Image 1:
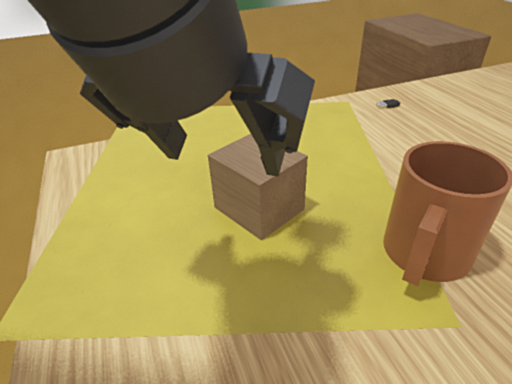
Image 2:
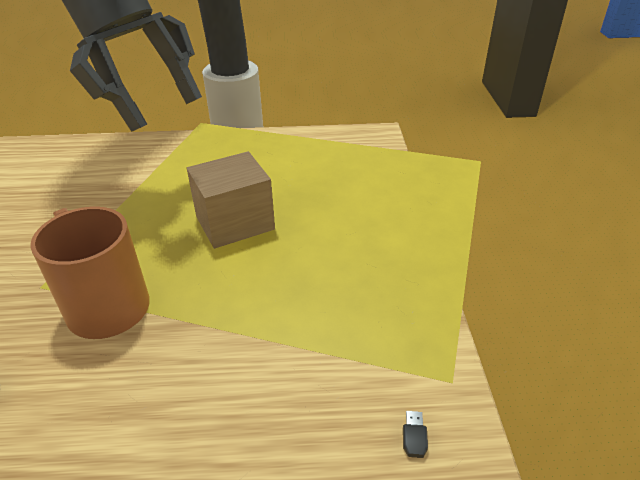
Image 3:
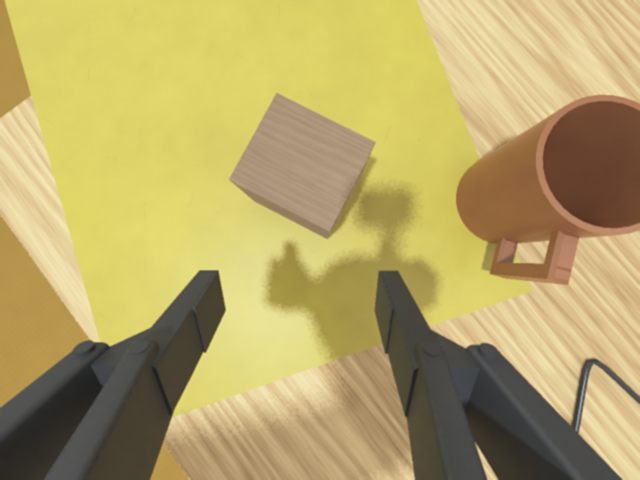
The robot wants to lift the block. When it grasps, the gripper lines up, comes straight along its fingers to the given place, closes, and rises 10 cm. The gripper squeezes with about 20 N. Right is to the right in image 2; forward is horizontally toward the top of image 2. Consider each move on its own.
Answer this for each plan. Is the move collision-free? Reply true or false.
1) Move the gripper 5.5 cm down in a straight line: true
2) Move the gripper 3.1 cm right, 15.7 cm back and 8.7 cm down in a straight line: false
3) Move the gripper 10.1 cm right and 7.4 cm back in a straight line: true
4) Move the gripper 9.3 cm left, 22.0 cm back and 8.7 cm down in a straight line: false
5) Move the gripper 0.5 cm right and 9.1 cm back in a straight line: true
